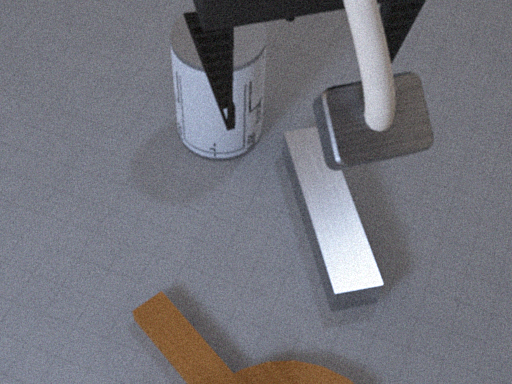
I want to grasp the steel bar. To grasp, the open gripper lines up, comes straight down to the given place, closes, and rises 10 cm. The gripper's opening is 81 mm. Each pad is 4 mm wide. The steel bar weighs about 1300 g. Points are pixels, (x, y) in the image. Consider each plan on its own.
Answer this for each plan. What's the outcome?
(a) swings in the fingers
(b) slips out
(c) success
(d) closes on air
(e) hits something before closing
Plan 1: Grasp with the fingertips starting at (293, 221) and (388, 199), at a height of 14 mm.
c
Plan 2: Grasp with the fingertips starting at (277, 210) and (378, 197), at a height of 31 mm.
d
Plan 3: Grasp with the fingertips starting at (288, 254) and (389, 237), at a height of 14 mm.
a
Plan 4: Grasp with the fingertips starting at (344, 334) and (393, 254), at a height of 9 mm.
b
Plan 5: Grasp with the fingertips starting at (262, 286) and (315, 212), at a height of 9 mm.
e
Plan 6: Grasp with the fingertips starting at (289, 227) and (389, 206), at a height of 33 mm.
d
